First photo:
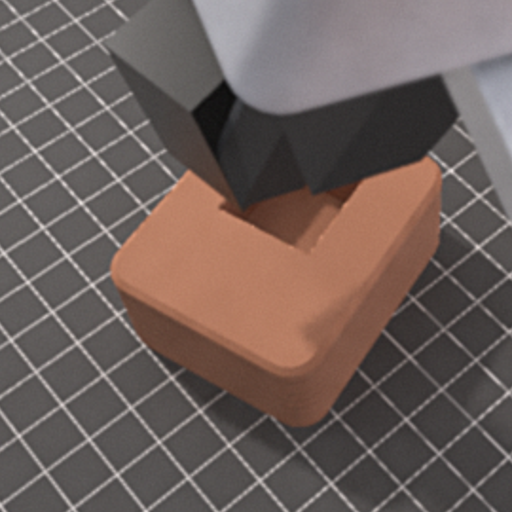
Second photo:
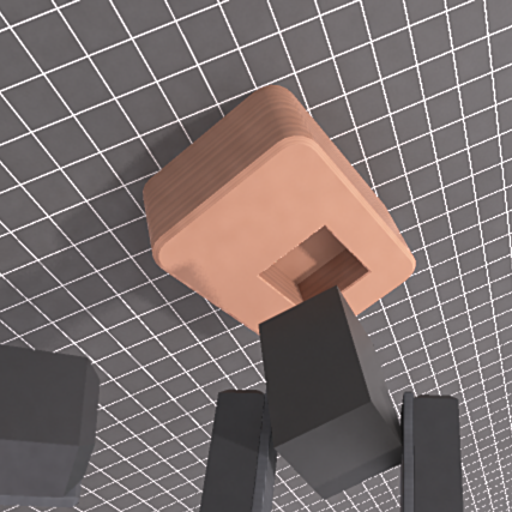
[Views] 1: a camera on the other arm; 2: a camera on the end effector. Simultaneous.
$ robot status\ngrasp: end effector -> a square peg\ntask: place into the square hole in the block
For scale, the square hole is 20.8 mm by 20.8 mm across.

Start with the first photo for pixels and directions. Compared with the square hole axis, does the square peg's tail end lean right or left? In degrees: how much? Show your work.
Tip at (242, 145)
30 mm back along its center line: (199, 51)
If it were straight, that would be at (218, 26)
The difference has a component of 22.7 px left
At about 6.81 px/mm, that's 22.7 / 6.81 = 3.3 mm
Its tail end leans asin(3.3 / 30) = 6° that way, so its tip points right
=> Left, 6°
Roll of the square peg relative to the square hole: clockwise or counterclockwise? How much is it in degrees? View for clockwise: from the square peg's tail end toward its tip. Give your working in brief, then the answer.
Across its tip, its midline runs from (205, 182) to (278, 109)
Matched to the square hole, that would run from (212, 187) to (271, 105)
So it's rolled about 11° clockwise
=> Clockwise, 11°
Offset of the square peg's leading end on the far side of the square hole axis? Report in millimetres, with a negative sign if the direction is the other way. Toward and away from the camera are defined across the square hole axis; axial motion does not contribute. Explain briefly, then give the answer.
The first photo: tip at (242, 145), square hole at (292, 192)
The second photo: tip at (317, 334), square hole at (316, 274)
Let g be the gap along the axis, d the offset away from the first photo's camera, and s the offset to the right in the first photo
s ≈ -7.6 mm
In the first photo it looks 9.3 mm out along the axis: 0.57 g + 0.82 d + 0.02 s = 9.3
In the second photo it looks -4.5 mm across the axis (right is positive): 0.89 d - 0.45 s = -4.5
Solving: g = 29.4 mm, d = -8.9 mm
=> -8.9
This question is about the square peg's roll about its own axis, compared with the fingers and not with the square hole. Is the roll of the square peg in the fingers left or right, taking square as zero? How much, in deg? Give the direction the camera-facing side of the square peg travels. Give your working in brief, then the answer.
Across its tip, its midline runs from (205, 182) to (278, 109)
Square in the fingers, that would run from (192, 166) to (291, 125)
So it's rolled about 26° right
=> Right, 26°
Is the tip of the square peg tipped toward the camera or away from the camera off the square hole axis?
Away
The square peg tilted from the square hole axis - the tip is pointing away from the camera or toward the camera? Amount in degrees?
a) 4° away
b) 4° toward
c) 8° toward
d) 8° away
d
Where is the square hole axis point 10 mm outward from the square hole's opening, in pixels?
(288, 163)
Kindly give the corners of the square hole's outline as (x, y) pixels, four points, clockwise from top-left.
(278, 136), (364, 177), (307, 253), (219, 208)
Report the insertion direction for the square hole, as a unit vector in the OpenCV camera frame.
[-0.04, 0.57, 0.82]
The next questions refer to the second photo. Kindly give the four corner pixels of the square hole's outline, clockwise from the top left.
(258, 276), (324, 226), (369, 271), (308, 316)
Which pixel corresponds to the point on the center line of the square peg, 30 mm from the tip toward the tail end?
(341, 435)
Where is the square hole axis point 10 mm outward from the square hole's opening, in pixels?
(326, 299)
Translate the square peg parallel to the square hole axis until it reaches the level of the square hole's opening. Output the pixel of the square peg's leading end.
(286, 249)
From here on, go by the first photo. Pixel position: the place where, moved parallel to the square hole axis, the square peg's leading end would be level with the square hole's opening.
(261, 236)
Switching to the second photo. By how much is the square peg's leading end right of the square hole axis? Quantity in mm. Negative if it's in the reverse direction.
-4.7
